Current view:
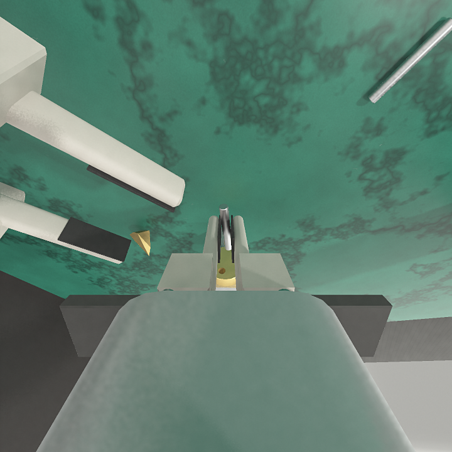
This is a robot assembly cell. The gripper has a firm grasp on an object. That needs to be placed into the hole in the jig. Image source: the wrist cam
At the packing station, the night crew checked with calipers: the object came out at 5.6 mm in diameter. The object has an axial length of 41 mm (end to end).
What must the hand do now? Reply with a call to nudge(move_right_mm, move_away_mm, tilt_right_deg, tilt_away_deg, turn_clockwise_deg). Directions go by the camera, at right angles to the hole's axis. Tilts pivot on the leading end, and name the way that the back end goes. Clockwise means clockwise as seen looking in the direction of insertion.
nudge(-6.7, -1.8, 2, -1, 0)
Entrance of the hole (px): (221, 270)
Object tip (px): (228, 247)
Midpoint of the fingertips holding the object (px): (226, 225)
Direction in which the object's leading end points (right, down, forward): [0.08, 0.67, 0.74]
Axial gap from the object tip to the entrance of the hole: 29.1 mm
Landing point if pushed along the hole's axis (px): (229, 268)
